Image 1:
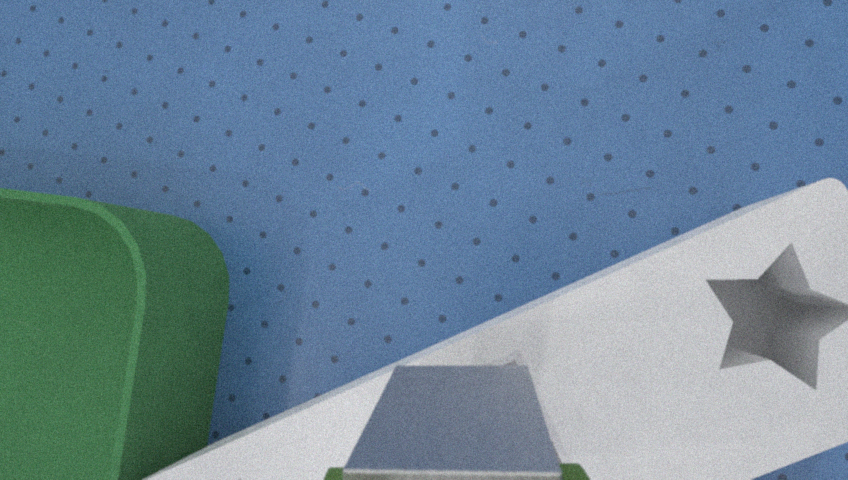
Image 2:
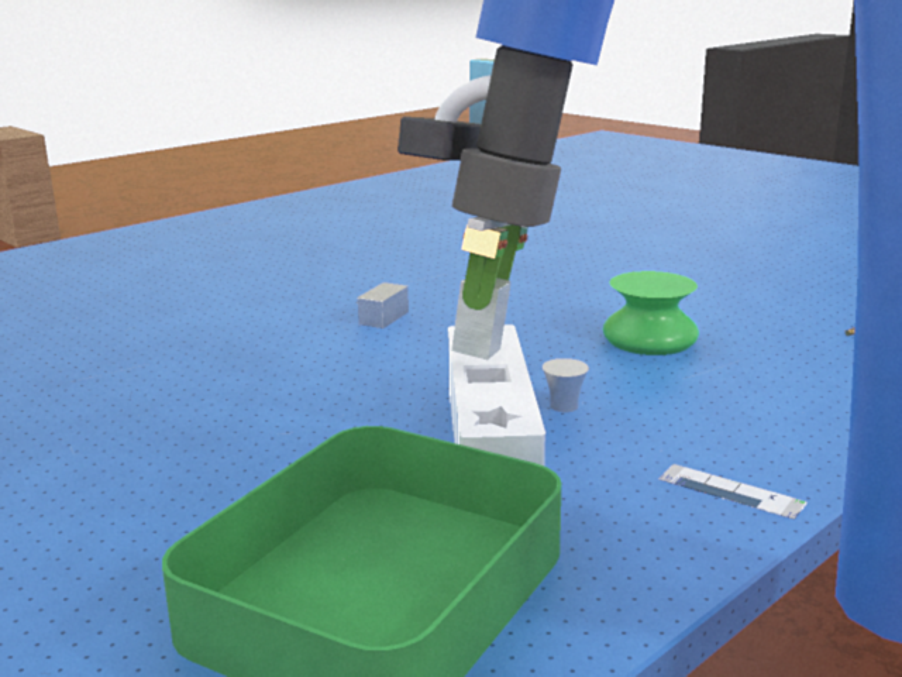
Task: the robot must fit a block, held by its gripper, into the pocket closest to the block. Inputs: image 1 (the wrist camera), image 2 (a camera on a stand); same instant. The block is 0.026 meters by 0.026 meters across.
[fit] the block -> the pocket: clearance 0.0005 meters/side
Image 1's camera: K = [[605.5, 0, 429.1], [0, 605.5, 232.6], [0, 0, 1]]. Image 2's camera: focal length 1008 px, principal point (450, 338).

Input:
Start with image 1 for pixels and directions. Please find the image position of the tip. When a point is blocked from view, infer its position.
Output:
(462, 429)
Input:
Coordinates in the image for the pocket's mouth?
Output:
(485, 440)
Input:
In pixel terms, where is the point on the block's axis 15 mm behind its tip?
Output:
(460, 461)
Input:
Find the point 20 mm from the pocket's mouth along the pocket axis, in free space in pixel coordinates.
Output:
(477, 467)
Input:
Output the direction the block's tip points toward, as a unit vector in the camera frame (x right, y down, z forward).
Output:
[0.08, -0.04, 1.00]
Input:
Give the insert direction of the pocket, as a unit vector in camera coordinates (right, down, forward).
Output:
[0.17, 0.08, 0.98]
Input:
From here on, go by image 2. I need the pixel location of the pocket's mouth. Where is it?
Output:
(486, 373)
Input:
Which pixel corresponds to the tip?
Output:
(476, 350)
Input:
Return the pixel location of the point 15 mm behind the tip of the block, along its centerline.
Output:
(479, 329)
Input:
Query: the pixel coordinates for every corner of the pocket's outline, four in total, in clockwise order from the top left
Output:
(465, 366), (504, 365), (508, 380), (467, 382)
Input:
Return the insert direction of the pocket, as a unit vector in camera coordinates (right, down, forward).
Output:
[0.01, 0.93, 0.36]
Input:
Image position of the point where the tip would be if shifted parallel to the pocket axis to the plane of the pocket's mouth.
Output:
(476, 374)
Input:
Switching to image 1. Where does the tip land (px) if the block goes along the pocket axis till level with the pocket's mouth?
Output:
(470, 411)
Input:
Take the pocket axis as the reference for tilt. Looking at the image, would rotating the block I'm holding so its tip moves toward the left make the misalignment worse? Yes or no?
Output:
Yes
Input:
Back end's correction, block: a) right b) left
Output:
b
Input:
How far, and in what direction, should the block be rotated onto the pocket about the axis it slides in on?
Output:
24 degrees counterclockwise
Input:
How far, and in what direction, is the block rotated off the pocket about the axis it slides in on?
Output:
24 degrees clockwise
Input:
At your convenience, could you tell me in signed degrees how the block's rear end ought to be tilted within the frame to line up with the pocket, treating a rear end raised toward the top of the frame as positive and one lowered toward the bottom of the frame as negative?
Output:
+7°
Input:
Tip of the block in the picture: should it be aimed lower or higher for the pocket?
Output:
lower
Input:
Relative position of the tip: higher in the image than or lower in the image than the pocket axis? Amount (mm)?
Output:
6.3 mm higher
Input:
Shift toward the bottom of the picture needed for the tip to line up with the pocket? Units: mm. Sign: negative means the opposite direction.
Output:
6.3
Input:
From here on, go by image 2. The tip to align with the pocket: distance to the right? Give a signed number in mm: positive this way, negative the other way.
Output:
7.1
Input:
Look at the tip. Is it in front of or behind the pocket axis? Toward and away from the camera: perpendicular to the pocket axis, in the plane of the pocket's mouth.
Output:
in front
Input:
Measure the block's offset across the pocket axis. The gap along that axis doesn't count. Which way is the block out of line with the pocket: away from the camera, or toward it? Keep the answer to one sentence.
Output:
It is out of line toward the camera.
